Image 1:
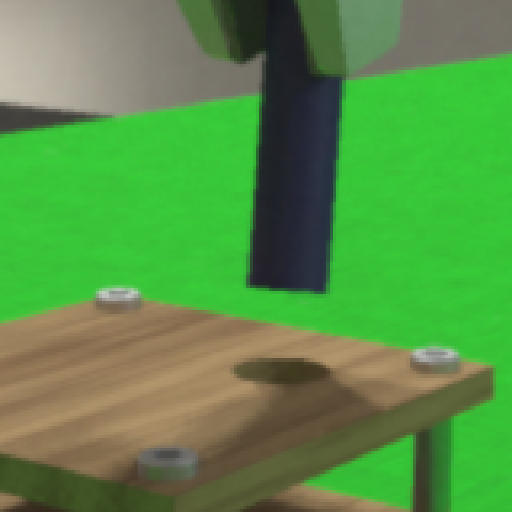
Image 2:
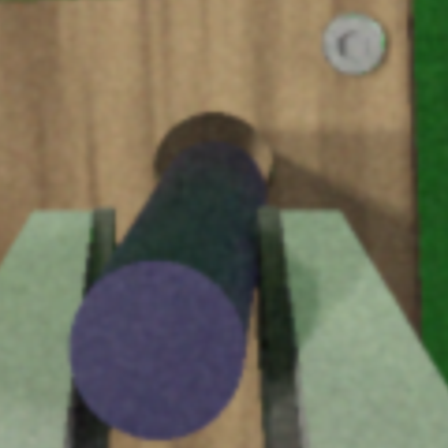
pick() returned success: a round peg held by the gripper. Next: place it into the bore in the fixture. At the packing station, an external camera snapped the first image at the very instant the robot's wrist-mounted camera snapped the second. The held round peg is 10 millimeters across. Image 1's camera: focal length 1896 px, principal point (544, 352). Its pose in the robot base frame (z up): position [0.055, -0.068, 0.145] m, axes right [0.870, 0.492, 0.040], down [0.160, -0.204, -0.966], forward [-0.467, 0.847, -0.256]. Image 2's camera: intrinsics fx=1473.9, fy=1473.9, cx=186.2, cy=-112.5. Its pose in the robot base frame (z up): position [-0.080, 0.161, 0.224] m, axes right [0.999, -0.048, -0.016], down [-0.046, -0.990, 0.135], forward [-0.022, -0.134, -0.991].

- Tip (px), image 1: (287, 290)
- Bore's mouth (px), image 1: (281, 370)
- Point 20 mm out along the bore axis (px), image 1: (281, 210)
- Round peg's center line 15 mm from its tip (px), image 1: (296, 167)
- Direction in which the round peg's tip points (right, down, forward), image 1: [-0.09, 0.99, 0.07]
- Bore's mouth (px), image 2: (213, 170)
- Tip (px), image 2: (213, 194)
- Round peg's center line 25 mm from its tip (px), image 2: (195, 245)
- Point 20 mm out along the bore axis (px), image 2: (214, 245)
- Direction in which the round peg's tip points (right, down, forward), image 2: [0.08, 0.05, 1.00]
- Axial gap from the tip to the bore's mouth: 10 mm
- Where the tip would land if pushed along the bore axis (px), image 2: (213, 160)
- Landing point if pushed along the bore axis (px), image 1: (286, 368)
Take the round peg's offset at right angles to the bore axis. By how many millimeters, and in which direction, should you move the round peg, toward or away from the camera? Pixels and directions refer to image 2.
1 mm away from the camera
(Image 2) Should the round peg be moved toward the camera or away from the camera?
away from the camera
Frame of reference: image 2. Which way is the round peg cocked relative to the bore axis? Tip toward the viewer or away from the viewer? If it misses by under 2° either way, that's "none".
Away
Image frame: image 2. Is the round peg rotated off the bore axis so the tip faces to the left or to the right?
Right
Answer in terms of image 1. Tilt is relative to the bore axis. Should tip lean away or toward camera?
away
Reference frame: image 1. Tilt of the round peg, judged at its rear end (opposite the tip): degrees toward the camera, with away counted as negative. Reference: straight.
-10°
